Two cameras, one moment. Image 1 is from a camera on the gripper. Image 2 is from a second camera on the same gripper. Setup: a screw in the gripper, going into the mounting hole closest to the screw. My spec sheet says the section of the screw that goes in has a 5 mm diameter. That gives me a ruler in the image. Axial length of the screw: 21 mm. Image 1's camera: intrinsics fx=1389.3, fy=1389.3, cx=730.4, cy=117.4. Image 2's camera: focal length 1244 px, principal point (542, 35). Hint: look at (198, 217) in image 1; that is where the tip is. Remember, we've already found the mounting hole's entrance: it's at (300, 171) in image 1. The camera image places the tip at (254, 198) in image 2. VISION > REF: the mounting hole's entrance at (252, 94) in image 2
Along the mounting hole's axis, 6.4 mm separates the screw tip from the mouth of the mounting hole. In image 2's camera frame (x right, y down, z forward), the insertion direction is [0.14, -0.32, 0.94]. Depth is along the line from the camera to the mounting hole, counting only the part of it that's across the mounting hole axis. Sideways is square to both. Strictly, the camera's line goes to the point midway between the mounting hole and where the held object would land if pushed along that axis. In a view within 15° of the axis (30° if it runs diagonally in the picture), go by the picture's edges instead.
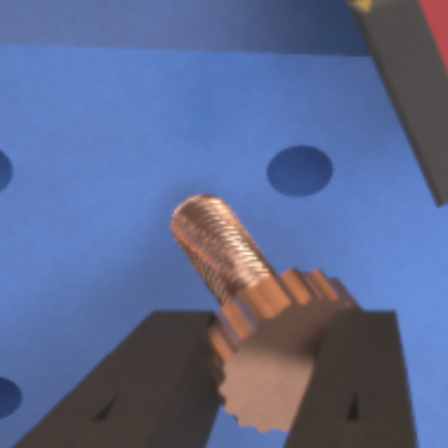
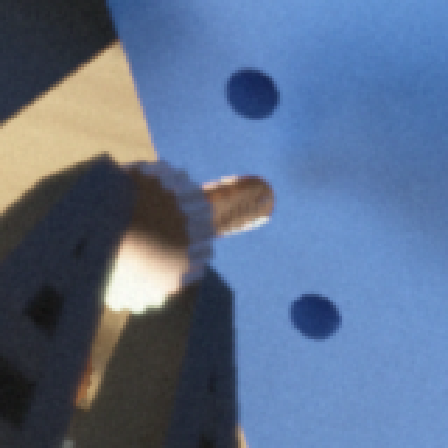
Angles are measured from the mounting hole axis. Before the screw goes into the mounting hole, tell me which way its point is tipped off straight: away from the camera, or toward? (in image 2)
Away
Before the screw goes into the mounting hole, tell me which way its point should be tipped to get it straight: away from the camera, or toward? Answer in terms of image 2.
Toward
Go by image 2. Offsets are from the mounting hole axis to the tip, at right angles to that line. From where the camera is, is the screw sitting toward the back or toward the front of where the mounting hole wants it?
back
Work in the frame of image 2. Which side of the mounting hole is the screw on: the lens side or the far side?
the far side
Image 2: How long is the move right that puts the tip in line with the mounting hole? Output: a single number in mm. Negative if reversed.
-6.9
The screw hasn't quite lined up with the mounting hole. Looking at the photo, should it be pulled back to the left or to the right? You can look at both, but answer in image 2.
It should be pulled back to the left.
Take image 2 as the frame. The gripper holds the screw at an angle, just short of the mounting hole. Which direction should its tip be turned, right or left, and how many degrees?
Left, 17 degrees
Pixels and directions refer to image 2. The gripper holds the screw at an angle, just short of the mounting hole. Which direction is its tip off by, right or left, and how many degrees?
Right, 17 degrees
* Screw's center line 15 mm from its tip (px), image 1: (268, 317)
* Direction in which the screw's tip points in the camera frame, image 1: [-0.60, -0.46, 0.65]
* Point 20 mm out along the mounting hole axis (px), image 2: (169, 180)
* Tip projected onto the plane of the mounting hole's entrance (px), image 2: (276, 171)
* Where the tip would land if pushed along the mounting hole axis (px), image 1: (197, 173)
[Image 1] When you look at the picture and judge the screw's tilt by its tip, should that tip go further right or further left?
The tip should go further right.
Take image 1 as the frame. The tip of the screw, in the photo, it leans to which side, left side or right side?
left
